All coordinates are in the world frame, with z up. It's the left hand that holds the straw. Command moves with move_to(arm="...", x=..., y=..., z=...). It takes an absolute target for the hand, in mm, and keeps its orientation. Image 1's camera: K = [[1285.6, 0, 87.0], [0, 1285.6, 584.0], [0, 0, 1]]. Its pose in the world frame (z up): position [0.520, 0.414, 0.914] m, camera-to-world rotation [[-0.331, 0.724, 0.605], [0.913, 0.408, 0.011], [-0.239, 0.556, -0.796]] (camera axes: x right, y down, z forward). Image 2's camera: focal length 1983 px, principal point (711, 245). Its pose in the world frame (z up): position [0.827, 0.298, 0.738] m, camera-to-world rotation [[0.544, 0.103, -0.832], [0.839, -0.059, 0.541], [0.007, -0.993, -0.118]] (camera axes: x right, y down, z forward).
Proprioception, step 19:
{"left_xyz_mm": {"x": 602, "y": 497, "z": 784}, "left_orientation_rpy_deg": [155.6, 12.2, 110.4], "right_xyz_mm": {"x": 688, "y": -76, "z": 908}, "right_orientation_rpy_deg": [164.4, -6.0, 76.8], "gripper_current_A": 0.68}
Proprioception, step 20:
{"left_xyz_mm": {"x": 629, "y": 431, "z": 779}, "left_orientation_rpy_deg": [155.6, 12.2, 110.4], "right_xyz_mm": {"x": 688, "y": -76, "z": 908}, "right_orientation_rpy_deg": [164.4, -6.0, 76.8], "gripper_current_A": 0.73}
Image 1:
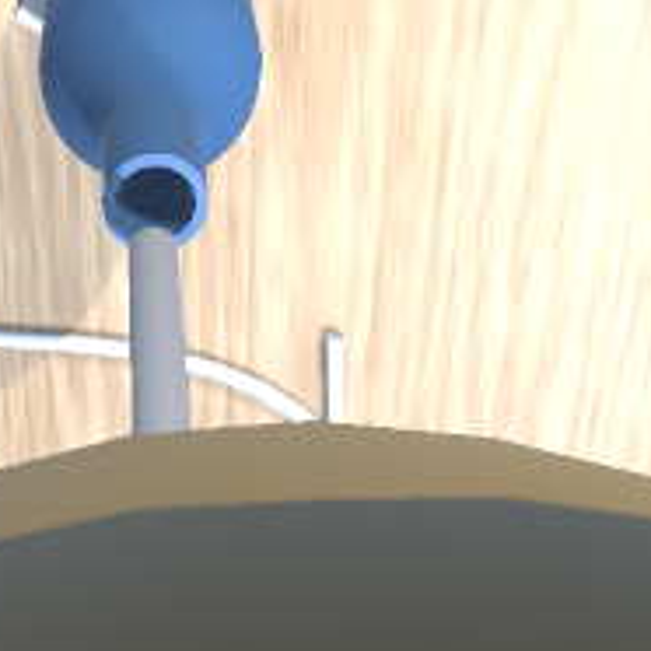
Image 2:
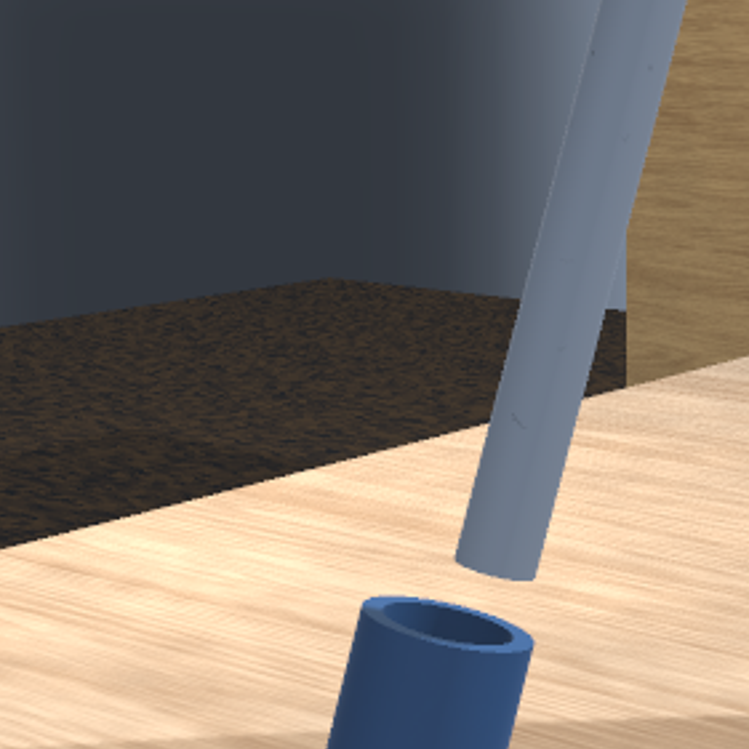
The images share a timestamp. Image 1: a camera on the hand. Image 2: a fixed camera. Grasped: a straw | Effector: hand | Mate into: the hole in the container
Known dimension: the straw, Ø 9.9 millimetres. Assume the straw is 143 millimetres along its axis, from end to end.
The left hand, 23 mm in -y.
move_to(arm="left", x=629, y=408, z=779)

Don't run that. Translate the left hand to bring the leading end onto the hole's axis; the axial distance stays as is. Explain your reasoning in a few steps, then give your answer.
Now at {"x": 629, "y": 431, "z": 779}
Move by {"x": -5, "y": -1, "z": 1}
x: 629 - 5 = 624
y: 431 - 1 = 430
z: 779 + 1 = 780
Final answer: move_to(arm="left", x=624, y=430, z=780)

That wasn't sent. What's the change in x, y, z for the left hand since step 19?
{"x": 27, "y": -66, "z": -5}

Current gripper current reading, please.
0.73 A

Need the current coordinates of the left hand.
{"x": 629, "y": 431, "z": 779}
